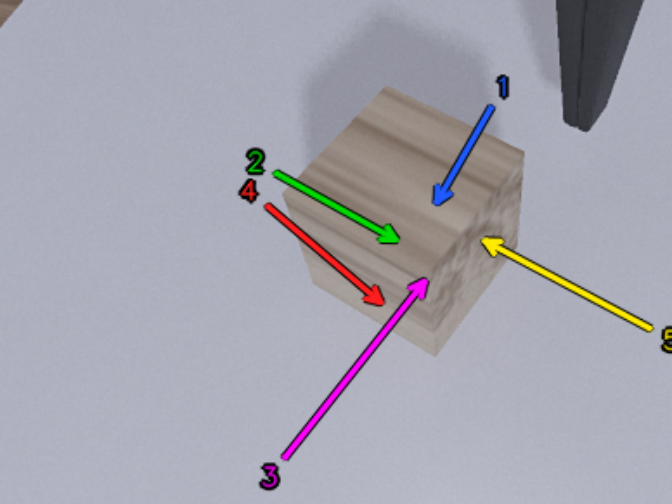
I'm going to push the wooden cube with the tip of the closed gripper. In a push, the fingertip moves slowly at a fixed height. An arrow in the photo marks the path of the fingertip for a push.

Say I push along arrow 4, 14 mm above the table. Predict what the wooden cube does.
It slides, and turns counterclockwise by about 45° (seen from above).
